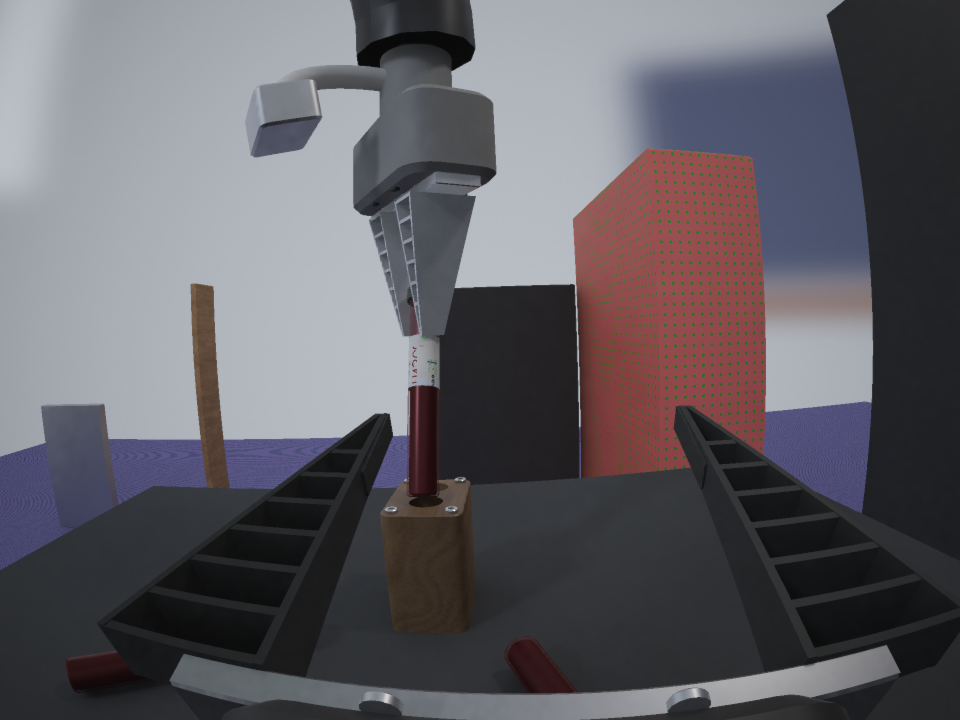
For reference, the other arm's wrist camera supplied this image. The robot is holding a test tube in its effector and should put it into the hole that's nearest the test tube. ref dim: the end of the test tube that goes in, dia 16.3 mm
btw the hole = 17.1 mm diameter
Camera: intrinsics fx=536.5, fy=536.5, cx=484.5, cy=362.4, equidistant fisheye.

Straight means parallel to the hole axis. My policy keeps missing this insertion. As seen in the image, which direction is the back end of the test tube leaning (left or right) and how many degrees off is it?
Right, 4 degrees
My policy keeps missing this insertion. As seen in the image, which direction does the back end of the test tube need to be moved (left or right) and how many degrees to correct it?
Left, 4 degrees
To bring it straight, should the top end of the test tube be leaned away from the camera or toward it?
Lean it 21 degrees toward the camera.
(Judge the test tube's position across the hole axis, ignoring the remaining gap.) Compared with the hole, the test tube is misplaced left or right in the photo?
Left
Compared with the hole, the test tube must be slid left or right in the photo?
Right
